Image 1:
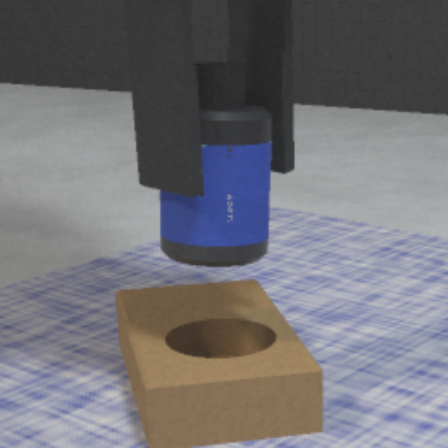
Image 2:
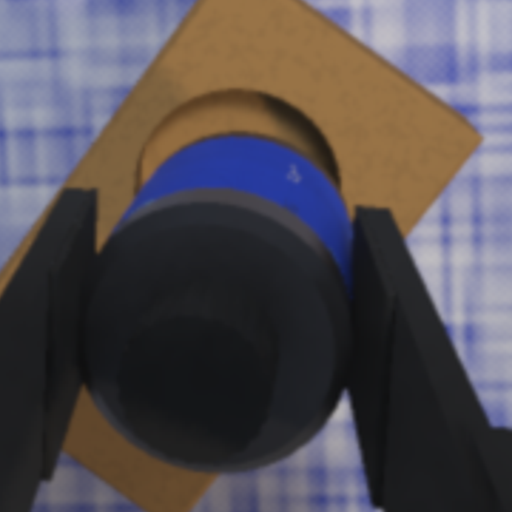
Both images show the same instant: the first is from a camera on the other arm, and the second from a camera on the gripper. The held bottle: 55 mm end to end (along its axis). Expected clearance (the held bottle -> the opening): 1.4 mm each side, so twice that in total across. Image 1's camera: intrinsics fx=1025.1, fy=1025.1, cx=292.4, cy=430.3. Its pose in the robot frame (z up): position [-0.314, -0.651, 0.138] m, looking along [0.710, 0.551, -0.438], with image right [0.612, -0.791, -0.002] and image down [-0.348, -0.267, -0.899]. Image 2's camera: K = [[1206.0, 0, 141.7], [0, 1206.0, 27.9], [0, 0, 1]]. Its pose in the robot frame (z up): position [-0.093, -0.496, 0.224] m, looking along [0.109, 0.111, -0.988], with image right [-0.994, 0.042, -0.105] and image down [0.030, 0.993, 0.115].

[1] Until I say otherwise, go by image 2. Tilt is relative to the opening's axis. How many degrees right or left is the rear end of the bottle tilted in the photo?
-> 4° left.

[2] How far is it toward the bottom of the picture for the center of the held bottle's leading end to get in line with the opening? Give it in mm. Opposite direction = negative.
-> 0.1

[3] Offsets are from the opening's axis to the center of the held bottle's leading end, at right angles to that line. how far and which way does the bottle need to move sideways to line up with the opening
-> 1.6 mm left

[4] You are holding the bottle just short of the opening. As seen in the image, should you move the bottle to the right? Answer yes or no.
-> No
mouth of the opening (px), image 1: [221, 337]
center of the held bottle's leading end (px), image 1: [214, 255]
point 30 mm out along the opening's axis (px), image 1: [217, 245]
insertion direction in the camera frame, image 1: [0.00, 0.90, 0.44]
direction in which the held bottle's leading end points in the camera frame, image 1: [-0.04, 0.92, 0.38]
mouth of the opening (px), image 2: [237, 190]
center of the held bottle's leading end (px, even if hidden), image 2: [243, 235]
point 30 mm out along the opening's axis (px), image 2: [231, 241]
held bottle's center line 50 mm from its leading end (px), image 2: [200, 369]
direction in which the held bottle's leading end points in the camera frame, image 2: [0.17, -0.12, 0.98]
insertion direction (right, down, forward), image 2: [0.10, -0.11, 0.99]
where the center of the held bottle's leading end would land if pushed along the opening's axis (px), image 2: [246, 190]
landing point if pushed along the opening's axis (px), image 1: [217, 338]

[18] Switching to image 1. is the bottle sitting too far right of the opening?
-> no

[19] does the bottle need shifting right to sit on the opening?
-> yes
